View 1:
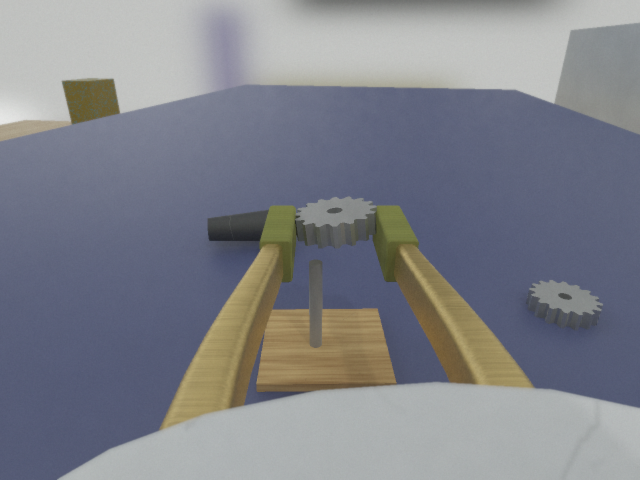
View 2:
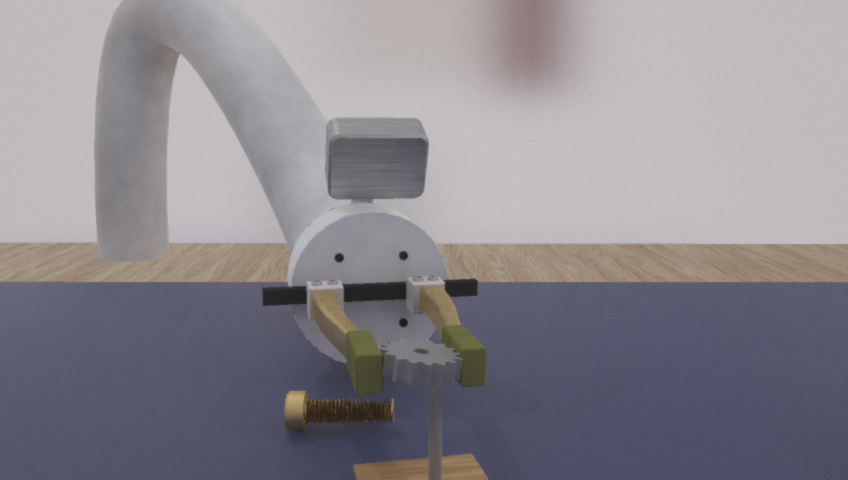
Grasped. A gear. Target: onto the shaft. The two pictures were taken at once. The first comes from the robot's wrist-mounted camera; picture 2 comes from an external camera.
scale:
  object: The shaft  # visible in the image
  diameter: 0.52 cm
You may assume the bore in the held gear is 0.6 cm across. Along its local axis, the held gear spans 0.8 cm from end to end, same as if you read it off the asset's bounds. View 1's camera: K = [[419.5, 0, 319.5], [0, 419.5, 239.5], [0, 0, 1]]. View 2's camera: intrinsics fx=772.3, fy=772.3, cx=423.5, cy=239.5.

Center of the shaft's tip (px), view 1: (315, 262)
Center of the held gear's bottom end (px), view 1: (336, 230)
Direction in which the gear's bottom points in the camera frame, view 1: [0.11, 0.91, 0.41]
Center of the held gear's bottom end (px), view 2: (418, 372)
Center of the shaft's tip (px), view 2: (435, 391)
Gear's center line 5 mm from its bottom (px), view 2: (420, 359)
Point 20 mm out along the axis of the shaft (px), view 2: (436, 341)
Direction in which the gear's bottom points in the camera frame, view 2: [-0.12, 0.98, 0.16]
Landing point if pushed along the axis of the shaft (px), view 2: (418, 398)
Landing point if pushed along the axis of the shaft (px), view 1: (336, 255)
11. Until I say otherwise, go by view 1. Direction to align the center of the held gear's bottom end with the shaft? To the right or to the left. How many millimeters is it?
Left, 8 mm
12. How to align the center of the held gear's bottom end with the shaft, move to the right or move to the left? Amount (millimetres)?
Left, 8 mm
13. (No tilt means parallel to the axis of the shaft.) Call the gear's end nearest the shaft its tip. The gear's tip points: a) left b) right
b
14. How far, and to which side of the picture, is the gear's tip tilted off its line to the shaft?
6.8° to the right
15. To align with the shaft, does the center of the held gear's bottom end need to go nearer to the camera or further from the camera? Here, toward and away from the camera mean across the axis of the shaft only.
Nearer
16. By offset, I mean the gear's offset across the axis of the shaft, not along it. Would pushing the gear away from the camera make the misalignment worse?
Yes
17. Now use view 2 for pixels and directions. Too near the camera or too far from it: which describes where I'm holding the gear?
Too near the camera.
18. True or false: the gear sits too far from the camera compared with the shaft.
False
